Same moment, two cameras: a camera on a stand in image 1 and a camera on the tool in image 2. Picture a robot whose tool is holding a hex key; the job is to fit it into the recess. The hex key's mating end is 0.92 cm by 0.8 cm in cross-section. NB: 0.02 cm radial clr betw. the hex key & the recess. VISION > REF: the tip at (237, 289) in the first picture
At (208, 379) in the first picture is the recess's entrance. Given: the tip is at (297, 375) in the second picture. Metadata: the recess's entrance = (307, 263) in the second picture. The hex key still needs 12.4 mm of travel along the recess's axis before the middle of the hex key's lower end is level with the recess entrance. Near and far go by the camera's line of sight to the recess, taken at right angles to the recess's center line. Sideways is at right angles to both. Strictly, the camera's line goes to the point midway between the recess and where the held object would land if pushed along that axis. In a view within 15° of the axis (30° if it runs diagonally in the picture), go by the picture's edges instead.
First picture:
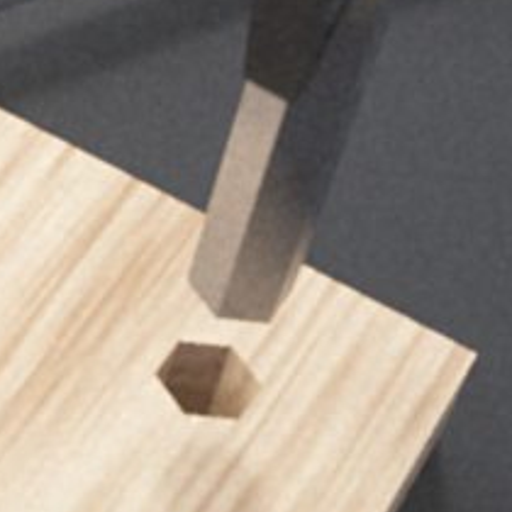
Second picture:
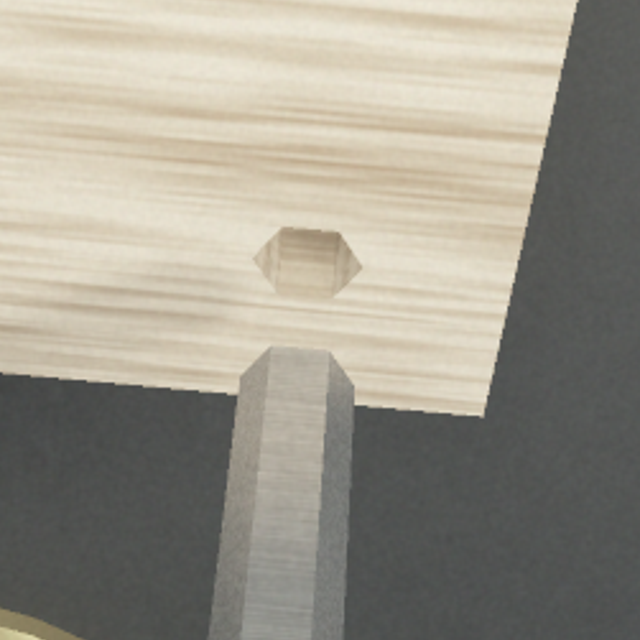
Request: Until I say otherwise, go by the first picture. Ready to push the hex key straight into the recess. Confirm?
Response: Yes. It's lined up and straight, so push it straight in.
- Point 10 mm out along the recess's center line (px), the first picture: (232, 307)
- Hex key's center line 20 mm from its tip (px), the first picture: (292, 126)
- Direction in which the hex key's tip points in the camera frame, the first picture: [-0.09, 0.71, 0.70]
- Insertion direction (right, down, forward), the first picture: [-0.09, 0.71, 0.70]
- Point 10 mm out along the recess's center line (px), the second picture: (300, 352)
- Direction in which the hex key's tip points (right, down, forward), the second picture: [0.06, -0.65, 0.76]
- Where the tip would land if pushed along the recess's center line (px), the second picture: (307, 263)
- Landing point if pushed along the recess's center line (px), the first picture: (208, 379)
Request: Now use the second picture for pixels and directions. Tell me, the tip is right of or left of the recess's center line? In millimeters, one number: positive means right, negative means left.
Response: 0.0
